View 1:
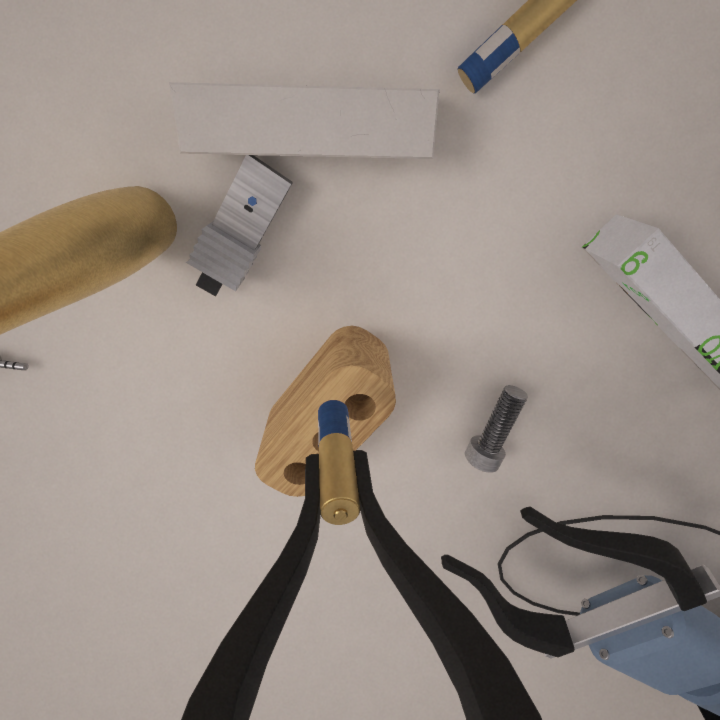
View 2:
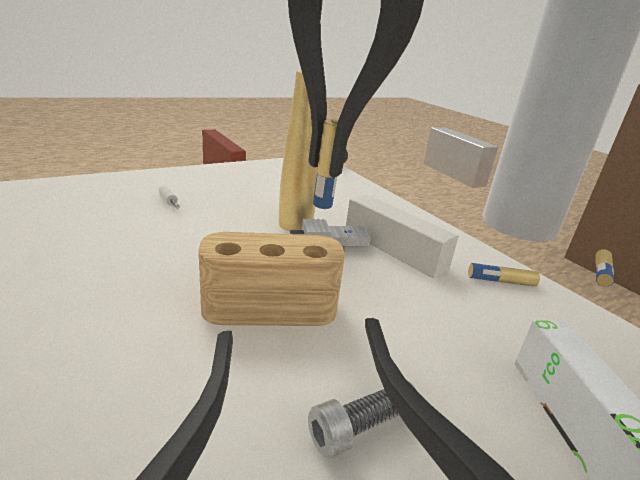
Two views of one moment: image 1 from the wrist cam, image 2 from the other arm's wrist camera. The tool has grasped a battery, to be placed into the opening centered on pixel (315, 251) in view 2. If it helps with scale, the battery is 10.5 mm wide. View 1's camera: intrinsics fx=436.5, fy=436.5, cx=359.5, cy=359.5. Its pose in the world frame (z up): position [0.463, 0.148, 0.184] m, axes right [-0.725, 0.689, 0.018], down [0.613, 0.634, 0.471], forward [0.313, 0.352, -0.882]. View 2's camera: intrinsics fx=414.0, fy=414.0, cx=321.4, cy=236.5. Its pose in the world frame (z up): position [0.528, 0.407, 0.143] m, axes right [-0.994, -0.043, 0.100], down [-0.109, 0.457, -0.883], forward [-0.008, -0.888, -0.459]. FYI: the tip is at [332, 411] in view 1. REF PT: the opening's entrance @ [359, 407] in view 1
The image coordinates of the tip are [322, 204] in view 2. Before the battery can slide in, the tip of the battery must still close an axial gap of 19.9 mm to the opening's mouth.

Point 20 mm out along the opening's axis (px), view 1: [360, 438]
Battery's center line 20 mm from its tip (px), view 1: [335, 450]
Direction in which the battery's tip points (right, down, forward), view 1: [-0.10, -0.50, 0.86]
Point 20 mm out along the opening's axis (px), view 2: [318, 216]
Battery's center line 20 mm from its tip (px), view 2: [327, 169]
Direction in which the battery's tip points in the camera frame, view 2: [-0.13, 0.84, 0.53]
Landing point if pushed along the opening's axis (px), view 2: [318, 238]
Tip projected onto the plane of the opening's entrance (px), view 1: [334, 382]
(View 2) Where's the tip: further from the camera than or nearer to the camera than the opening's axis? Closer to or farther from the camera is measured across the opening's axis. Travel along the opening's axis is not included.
Further
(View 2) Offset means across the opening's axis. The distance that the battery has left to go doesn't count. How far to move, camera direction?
15.3 mm toward the camera.
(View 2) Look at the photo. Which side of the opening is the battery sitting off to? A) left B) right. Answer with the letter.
B
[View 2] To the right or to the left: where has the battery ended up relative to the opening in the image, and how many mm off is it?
To the right, 1.3 mm
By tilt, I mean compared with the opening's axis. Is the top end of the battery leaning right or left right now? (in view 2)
Right
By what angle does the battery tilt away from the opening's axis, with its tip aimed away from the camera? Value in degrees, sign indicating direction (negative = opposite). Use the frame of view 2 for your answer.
4.5
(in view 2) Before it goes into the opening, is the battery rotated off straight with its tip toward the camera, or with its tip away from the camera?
It's rotated with its tip away from the camera.
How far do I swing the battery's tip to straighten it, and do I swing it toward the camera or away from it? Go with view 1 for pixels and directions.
1.7°, away from the camera
